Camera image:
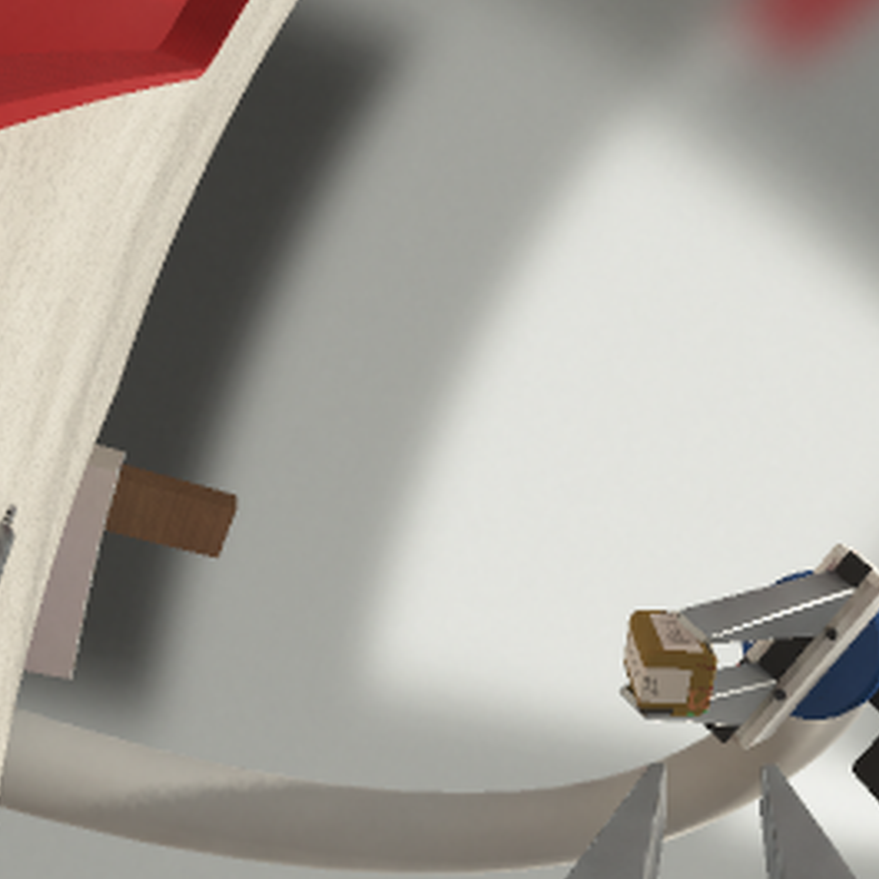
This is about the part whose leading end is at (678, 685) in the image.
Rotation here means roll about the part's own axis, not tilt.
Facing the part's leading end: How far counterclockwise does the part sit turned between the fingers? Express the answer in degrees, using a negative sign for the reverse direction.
29
